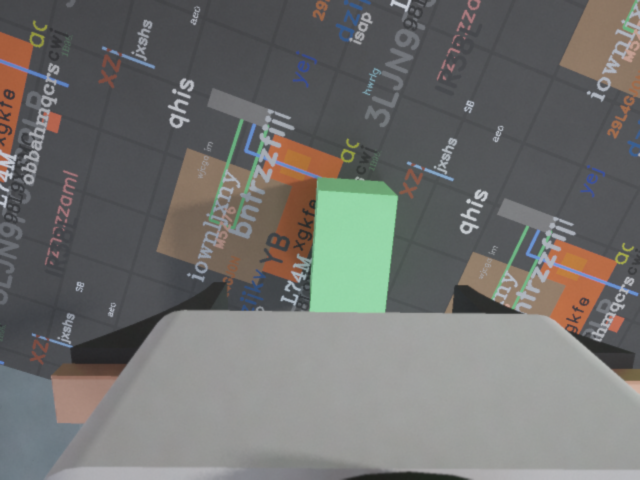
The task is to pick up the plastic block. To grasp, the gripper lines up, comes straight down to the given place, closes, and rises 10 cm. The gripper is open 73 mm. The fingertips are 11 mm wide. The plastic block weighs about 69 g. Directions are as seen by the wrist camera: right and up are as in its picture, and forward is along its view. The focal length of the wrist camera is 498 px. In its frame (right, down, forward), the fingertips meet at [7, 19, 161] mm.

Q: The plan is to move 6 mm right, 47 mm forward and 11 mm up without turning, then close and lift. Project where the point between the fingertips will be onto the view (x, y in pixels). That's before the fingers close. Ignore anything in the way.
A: [350, 258]

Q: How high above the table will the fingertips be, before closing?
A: 45 mm

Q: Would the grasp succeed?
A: No
